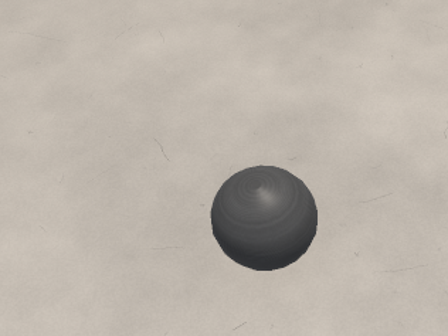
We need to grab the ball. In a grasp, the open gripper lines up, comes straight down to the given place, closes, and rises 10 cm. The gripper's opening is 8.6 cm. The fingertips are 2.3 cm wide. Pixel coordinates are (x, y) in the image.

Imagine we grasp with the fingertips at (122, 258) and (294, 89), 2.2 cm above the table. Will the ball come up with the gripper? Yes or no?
No
